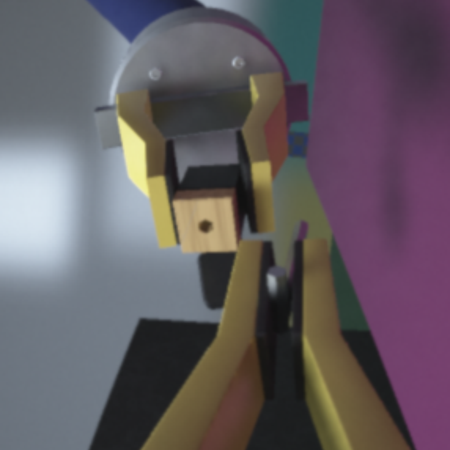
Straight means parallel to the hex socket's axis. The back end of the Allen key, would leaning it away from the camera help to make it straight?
No
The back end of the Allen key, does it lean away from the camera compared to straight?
Yes
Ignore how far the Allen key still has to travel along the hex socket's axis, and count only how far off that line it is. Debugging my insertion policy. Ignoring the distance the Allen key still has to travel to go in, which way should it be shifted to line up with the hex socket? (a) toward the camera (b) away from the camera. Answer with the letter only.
b
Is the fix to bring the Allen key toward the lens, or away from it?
Away from the lens, 7 mm.
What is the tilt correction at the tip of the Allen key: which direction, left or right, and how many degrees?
Left, 6°
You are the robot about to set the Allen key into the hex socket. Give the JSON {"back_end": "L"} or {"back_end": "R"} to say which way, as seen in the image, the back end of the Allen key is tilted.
{"back_end": "L"}
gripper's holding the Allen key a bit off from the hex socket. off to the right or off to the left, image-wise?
to the right
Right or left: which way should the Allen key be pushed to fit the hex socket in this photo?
It should be pushed to the left.
